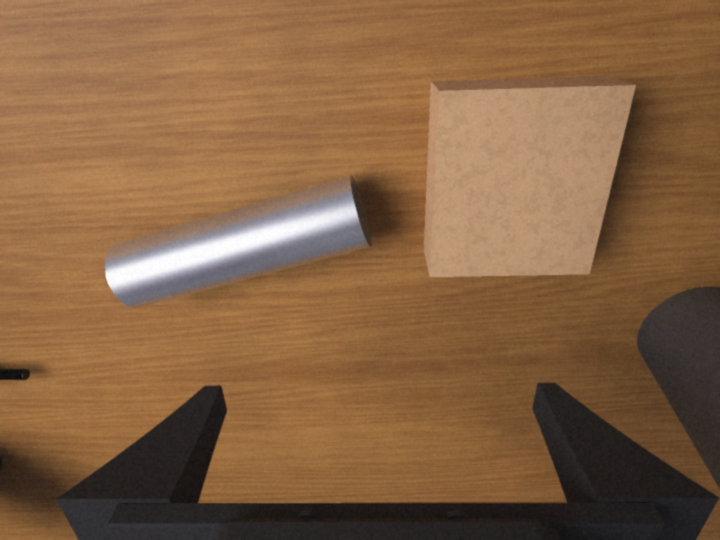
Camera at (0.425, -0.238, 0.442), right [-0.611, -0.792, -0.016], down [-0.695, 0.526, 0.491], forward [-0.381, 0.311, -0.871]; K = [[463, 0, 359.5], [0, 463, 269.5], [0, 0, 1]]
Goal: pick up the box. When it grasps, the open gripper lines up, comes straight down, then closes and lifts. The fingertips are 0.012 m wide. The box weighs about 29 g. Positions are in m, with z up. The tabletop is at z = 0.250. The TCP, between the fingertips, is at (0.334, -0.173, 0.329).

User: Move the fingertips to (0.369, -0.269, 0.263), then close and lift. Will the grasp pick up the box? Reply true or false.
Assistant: true

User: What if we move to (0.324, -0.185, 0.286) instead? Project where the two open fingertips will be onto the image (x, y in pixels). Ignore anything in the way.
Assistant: (288, 322) and (539, 319)

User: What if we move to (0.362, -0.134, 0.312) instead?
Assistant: (106, 365) and (385, 362)

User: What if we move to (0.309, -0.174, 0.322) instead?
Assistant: (279, 423) and (562, 421)

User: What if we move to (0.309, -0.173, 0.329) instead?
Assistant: (273, 437) and (567, 436)
